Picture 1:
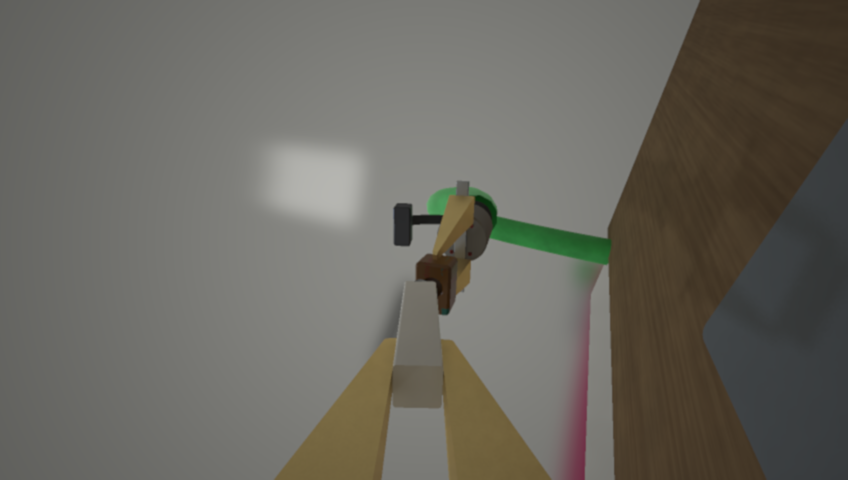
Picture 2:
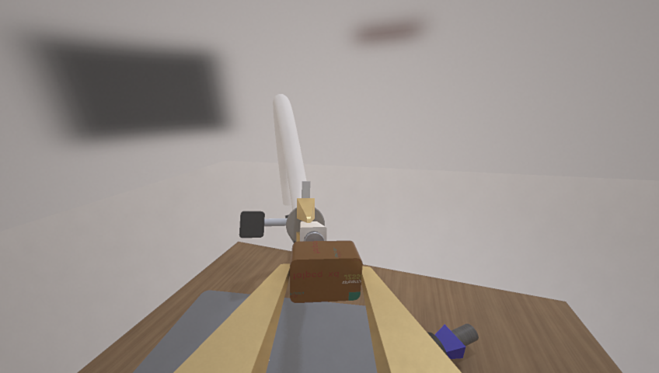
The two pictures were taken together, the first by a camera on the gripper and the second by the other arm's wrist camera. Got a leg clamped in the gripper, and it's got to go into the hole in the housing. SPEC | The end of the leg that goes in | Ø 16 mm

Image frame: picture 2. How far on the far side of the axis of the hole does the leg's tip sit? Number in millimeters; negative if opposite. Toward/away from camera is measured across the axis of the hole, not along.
-6
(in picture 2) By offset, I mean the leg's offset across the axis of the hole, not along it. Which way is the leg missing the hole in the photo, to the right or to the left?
It's missing it to the left.
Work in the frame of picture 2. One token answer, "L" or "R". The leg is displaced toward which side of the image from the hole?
L
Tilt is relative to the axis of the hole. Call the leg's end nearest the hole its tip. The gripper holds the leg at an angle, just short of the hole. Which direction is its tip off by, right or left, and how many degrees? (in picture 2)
Right, 4 degrees
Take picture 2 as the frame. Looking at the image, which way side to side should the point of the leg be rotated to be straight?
Left
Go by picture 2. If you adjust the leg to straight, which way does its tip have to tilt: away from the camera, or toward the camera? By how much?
Away from the camera, 18 degrees
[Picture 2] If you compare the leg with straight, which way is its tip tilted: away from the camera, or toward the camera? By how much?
Toward the camera, 18 degrees
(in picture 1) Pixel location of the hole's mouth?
[431, 287]
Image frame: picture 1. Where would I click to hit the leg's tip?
[420, 289]
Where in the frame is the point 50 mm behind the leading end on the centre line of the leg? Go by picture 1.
[419, 325]
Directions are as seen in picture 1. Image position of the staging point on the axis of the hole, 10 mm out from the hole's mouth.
[427, 293]
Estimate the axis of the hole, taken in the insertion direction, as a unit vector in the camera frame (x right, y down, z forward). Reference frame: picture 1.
[0.32, -0.24, 0.92]
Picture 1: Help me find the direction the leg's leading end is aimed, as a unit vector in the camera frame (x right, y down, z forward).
[0.00, -0.23, 0.97]
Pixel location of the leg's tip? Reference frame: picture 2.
[314, 243]
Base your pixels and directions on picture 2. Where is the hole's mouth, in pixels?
[320, 258]
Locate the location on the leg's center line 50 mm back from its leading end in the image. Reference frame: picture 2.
[311, 234]
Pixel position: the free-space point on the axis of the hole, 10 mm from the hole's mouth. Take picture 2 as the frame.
[319, 251]
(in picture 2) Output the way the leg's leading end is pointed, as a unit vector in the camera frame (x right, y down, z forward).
[0.14, -0.09, -0.99]
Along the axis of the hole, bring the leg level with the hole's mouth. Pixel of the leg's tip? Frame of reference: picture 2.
[315, 252]
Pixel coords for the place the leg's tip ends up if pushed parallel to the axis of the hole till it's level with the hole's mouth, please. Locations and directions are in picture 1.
[425, 282]
